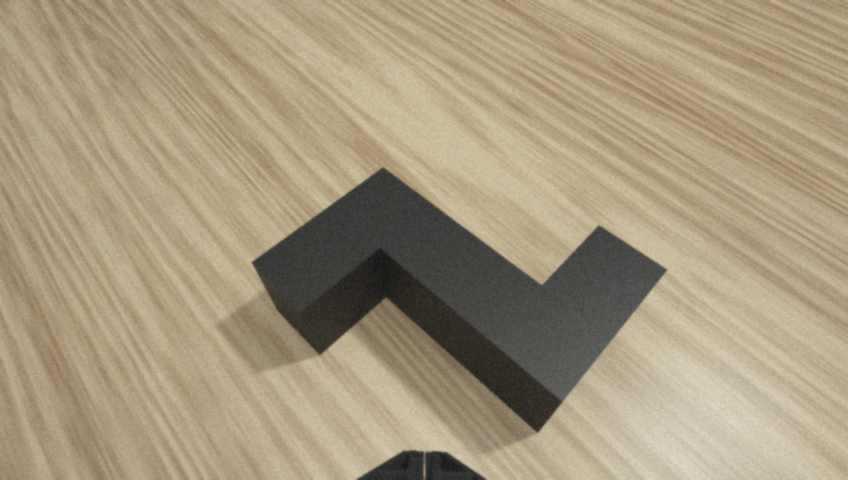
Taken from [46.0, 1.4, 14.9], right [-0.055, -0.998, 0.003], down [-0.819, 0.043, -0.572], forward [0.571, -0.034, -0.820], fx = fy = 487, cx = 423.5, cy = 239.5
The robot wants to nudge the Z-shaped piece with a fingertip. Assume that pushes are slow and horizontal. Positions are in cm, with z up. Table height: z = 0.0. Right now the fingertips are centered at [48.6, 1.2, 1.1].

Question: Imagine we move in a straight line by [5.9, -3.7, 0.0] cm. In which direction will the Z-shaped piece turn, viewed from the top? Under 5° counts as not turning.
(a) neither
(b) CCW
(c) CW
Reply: b
